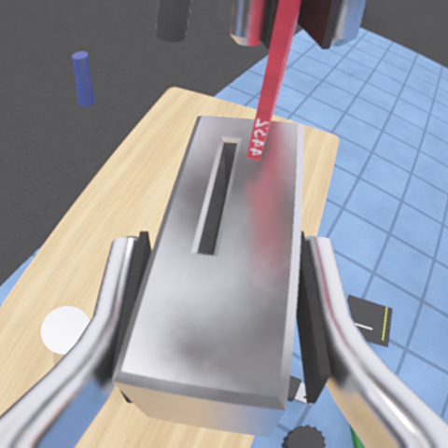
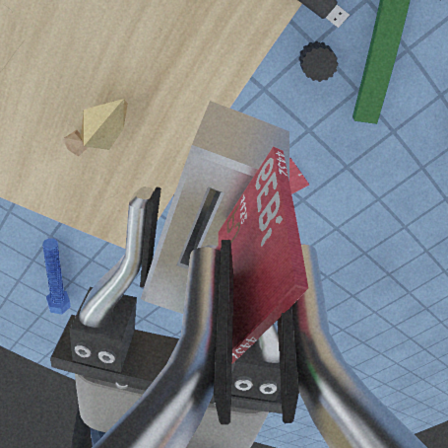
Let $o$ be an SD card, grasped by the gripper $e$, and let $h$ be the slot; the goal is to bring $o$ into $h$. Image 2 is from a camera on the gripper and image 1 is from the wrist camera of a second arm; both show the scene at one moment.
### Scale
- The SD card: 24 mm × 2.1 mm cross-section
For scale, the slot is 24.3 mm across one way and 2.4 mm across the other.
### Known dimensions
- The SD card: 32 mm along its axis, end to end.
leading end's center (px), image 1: (266, 117)
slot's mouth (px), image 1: (219, 188)
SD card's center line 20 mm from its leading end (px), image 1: (289, 17)
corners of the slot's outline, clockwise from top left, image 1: (223, 139), (237, 140), (213, 252), (196, 250)
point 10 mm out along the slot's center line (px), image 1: (217, 138)
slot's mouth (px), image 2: (198, 232)
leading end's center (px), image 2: (248, 193)
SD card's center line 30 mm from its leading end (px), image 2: (256, 322)
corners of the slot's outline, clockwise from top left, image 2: (209, 190), (220, 194), (188, 267), (179, 264)
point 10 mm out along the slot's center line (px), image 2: (189, 263)
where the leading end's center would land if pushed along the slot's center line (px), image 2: (249, 186)
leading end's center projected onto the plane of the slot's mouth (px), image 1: (265, 128)
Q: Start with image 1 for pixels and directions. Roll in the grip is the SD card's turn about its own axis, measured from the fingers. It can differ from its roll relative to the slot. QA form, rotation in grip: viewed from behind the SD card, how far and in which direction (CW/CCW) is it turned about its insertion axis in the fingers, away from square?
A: 29° CW
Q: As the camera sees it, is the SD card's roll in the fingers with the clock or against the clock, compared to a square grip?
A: with the clock
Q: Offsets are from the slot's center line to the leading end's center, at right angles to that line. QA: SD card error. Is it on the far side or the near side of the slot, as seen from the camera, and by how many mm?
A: Far side, 16 mm
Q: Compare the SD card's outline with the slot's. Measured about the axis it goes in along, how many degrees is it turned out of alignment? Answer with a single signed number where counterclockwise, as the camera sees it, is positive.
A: -6 degrees
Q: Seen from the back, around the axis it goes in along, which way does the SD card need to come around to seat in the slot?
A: Counterclockwise
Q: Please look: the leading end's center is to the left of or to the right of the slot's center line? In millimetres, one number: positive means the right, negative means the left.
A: 8
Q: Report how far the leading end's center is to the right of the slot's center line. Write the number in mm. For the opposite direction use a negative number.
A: 8
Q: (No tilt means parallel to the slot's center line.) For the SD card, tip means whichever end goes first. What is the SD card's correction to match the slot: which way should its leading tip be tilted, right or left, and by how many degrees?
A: Right, 8 degrees
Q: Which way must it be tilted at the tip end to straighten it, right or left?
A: right
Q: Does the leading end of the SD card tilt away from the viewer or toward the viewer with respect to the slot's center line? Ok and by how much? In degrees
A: away, 2°
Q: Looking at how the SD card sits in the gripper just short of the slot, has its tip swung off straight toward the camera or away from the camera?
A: Its tip has swung 2° away from the camera.
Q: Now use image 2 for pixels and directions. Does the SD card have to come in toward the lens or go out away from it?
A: out
